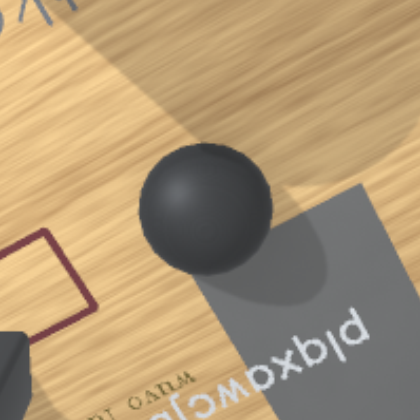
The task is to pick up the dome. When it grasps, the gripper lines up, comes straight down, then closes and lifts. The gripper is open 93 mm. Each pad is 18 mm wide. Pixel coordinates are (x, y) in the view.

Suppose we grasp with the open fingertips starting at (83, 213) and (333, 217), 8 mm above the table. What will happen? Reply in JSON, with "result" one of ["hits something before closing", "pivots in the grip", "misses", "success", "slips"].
{"result": "success"}
